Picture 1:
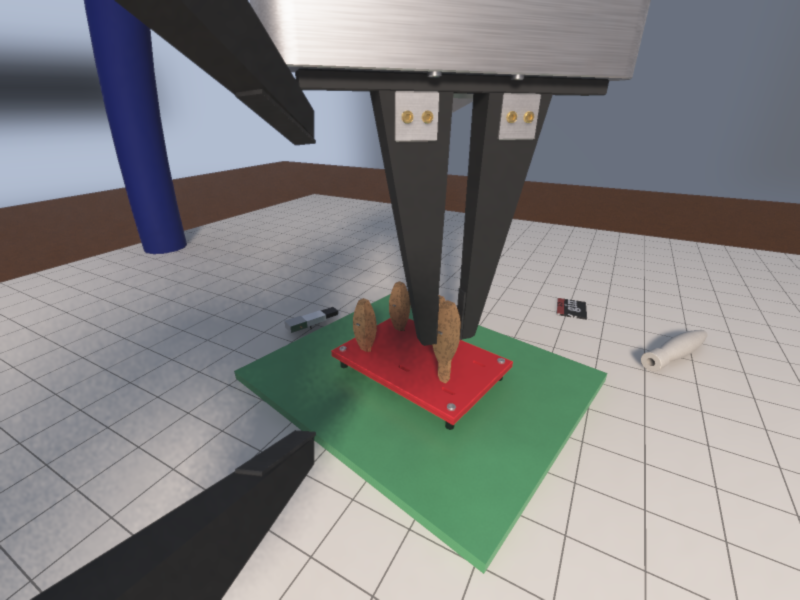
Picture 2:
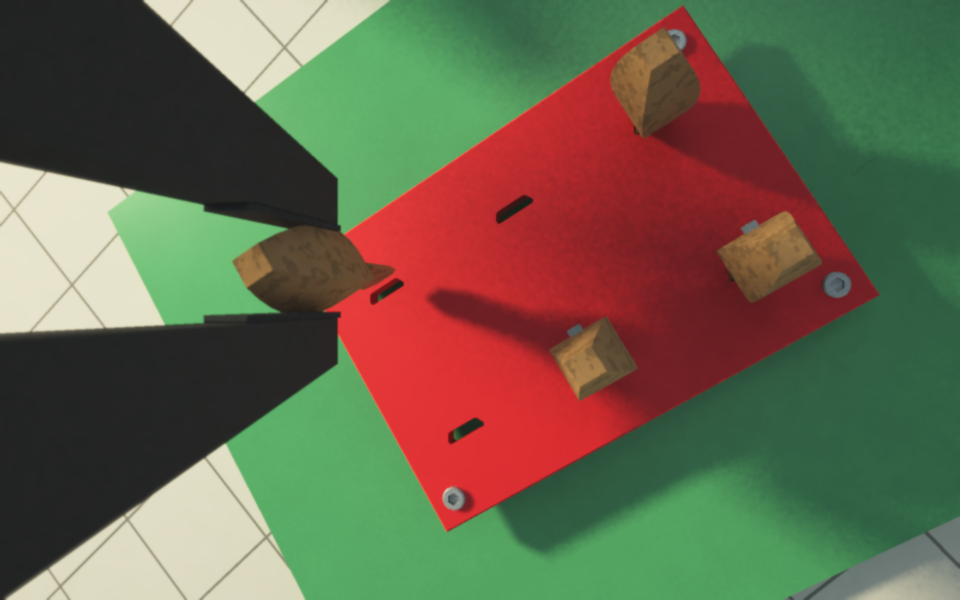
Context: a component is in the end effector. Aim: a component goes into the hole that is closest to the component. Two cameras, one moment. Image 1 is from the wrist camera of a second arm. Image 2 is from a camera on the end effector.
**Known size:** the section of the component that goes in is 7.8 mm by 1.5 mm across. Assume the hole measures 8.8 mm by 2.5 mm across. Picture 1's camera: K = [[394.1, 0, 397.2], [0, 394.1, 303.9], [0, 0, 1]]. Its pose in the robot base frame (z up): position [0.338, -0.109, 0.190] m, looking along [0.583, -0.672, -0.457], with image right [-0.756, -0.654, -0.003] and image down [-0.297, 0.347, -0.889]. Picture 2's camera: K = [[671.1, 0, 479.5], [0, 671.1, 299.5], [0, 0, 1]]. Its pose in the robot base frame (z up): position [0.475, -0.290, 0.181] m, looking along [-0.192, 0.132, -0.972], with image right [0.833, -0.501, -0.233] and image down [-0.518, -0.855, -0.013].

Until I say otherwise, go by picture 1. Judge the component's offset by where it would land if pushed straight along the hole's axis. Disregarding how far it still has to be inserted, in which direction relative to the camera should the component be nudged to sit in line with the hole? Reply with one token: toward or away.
toward
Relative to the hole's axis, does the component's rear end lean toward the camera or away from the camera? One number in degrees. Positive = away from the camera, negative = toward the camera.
1
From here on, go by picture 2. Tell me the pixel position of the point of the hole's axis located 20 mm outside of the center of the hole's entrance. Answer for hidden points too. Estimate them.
(346, 287)
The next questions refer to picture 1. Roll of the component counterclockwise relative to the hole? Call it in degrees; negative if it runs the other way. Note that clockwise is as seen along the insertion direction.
0
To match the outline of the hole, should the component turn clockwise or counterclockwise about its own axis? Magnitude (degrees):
0°
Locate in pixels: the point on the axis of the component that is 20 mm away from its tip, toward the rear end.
(445, 351)
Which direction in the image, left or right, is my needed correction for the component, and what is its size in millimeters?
Right, 3.2 mm
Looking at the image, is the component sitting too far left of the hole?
Yes
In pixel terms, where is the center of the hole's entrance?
(448, 391)
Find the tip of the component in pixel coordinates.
(442, 381)
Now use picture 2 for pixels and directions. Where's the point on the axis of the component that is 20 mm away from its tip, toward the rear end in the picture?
(343, 273)
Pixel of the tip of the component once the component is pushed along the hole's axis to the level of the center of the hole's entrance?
(394, 278)
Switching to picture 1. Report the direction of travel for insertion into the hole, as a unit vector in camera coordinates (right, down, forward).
[0.00, 0.89, 0.46]
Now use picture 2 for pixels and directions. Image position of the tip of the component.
(384, 277)
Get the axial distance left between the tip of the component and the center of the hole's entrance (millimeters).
5.8 mm
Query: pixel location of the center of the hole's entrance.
(385, 290)
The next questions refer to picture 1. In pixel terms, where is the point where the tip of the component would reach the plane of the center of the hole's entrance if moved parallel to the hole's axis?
(442, 389)
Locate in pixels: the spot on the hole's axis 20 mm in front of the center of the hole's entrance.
(450, 361)
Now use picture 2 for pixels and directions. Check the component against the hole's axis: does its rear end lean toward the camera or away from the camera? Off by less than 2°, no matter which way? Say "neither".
neither
